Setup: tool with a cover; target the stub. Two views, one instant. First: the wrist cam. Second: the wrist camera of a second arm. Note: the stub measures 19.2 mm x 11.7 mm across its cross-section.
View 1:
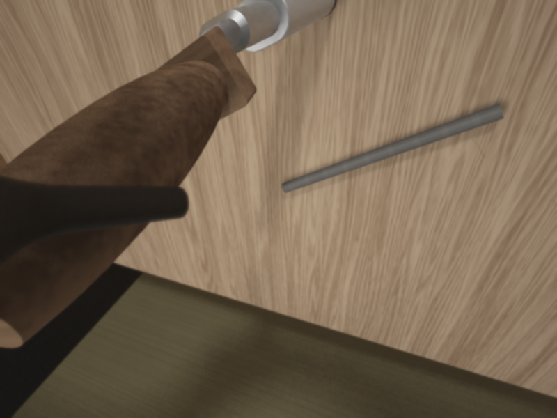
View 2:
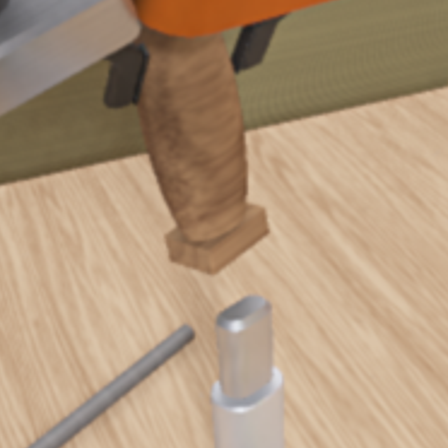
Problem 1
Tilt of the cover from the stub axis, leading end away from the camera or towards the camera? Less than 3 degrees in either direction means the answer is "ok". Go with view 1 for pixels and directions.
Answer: Away
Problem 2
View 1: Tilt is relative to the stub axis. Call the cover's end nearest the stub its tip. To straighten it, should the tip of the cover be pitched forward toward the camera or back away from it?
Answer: The tip should be pitched forward toward the camera.
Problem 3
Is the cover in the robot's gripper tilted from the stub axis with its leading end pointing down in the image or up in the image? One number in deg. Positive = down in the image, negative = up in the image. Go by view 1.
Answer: -7
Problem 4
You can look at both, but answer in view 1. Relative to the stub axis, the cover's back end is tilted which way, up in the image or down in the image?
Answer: Down
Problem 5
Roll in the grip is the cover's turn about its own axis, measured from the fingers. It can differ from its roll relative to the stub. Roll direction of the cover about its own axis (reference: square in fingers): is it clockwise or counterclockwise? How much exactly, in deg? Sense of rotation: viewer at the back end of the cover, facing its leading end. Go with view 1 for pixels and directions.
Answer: Counterclockwise, 17 degrees
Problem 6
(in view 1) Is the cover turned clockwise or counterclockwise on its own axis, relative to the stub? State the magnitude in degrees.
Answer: Counterclockwise, 5 degrees
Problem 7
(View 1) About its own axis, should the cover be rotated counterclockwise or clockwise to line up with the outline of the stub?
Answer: Clockwise
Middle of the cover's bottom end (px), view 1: (204, 81)
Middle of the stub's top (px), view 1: (220, 37)
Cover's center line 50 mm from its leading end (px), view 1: (87, 193)
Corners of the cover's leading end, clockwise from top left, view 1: (153, 72), (219, 23), (258, 90), (193, 126)
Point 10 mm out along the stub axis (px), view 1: (203, 44)
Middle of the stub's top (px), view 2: (243, 307)
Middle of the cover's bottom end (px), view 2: (220, 247)
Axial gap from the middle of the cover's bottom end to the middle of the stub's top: 1.80 cm
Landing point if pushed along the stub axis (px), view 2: (223, 296)
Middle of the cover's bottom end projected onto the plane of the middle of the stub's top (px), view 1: (233, 65)
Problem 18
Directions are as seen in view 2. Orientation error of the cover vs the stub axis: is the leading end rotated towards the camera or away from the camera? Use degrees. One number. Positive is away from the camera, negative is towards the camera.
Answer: -3
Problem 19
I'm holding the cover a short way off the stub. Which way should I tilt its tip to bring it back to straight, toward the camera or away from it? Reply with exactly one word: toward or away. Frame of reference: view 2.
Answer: away
